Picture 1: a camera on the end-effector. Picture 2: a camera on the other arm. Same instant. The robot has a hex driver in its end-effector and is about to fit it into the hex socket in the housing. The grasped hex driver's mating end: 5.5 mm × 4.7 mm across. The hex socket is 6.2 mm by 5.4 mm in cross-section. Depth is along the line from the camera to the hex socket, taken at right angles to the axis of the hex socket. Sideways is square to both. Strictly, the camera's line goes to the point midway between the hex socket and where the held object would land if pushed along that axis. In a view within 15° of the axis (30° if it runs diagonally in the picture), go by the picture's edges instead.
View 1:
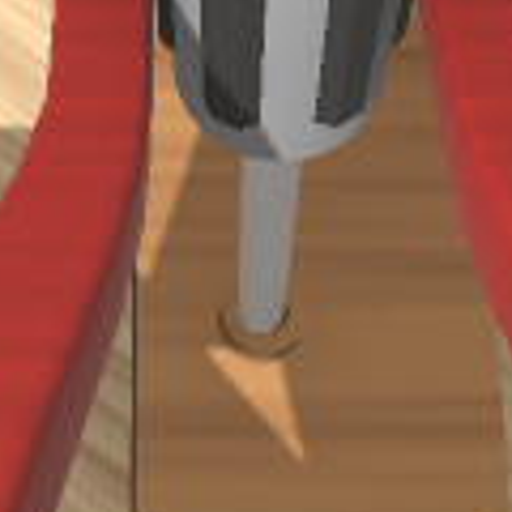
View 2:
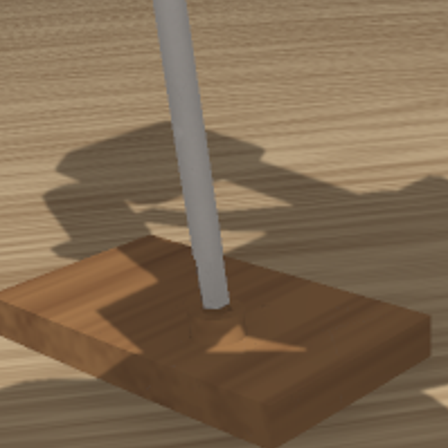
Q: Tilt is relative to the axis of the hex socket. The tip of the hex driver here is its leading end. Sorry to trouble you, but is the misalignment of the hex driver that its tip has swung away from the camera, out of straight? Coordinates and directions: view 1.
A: Yes
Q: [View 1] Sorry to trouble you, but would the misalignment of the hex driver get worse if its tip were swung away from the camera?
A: Yes
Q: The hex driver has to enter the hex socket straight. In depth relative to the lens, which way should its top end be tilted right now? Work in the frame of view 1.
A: Away from the lens
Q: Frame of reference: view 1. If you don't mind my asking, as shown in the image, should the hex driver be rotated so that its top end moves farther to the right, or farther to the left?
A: Its top end should move 6° farther to the right.
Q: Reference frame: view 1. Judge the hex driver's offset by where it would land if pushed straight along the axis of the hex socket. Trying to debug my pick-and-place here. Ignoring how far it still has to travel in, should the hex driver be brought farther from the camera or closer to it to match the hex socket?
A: Farther
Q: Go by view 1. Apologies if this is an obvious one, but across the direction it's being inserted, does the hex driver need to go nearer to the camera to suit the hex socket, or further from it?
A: further
